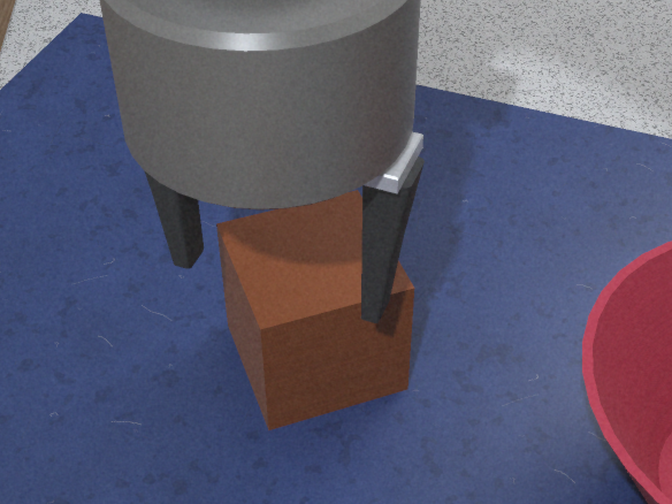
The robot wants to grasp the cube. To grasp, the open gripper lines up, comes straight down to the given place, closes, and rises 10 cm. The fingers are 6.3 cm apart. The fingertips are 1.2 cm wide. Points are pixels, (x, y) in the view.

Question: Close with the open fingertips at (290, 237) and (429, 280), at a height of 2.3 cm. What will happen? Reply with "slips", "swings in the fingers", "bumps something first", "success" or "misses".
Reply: slips
